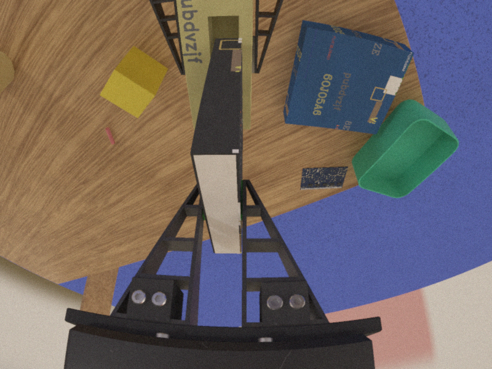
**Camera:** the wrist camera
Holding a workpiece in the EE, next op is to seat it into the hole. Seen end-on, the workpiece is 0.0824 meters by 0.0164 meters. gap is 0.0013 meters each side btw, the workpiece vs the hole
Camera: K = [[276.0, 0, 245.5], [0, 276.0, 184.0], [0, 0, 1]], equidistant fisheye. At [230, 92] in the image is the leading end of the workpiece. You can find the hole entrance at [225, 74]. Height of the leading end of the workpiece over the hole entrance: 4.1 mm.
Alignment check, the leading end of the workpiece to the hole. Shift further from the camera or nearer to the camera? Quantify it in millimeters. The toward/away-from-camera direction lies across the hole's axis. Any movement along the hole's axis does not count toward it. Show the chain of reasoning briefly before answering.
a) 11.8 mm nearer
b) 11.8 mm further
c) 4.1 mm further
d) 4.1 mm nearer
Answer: Leading end at [230, 92], hole at [225, 74]
Gap along the axis ≈ 4.1 mm
Pushed straight in, it lands at [231, 89]
Its miss has a component of 14.3 px further from the camera
Scale that way ≈ 1.21 px/mm
Offset = 14.3 / 1.21 = 11.8 mm
=> a
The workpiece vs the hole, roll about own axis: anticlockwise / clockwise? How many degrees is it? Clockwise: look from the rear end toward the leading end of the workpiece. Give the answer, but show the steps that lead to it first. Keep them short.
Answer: Across its leading end, its midline runs from [219, 92] to [242, 92]
Matched to the hole, that would run from [219, 92] to [242, 92]
So it's rolled about 0°
=> 0 degrees
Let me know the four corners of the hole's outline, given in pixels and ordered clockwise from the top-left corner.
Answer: [207, 16], [238, 15], [239, 122], [215, 122]
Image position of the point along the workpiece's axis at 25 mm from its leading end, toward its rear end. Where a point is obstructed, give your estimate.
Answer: [229, 113]
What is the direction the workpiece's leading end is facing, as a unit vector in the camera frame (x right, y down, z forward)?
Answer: [0.00, -0.79, 0.61]
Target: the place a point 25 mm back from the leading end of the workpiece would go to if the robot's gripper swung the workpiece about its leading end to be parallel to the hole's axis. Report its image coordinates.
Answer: [229, 112]
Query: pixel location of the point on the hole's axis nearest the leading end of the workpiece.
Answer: [225, 77]
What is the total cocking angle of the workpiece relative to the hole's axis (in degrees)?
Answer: 1 degree
